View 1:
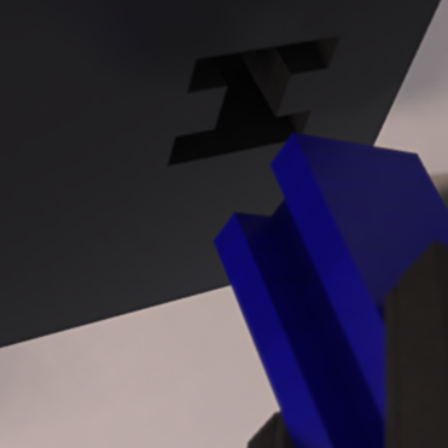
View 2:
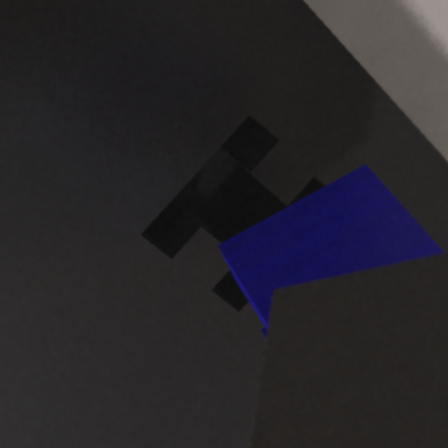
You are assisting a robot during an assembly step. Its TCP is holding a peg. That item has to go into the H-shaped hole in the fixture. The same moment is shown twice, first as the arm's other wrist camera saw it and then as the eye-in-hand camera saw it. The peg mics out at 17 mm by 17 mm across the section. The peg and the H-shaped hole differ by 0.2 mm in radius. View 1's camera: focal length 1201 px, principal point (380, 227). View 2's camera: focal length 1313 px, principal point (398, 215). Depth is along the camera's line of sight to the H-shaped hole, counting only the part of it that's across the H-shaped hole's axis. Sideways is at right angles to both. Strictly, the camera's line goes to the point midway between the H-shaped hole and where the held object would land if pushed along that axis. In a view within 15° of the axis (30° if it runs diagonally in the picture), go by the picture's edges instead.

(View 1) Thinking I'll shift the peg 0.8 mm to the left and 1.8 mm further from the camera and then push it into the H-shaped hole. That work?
Not yet. That move goes the wrong way. Swing the peg's back end 4 deg to the right and 6 deg further from the camera, pivoting on its tip. Twist it 18 deg anticlockwise, as seen from its back end. Move the peg 0.8 mm to the left and 1.8 mm nearer to the camera. Then slide it straight in.
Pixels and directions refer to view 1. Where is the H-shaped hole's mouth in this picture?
(252, 102)
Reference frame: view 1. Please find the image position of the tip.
(316, 196)
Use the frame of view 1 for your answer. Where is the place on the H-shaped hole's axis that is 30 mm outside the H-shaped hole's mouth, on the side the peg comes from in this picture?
(377, 319)
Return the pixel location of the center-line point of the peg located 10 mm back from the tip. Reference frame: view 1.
(349, 268)
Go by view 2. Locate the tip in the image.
(319, 264)
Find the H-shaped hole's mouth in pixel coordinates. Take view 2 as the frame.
(244, 216)
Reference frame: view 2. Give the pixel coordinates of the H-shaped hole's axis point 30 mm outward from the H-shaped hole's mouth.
(388, 352)
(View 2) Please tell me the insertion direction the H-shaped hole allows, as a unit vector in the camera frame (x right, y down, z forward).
[-0.54, -0.42, 0.73]
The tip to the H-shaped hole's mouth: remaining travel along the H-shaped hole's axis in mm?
13.4 mm
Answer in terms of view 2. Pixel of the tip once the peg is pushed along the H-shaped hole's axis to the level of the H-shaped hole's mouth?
(260, 210)
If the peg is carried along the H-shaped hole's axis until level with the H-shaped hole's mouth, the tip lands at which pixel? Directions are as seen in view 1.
(263, 106)
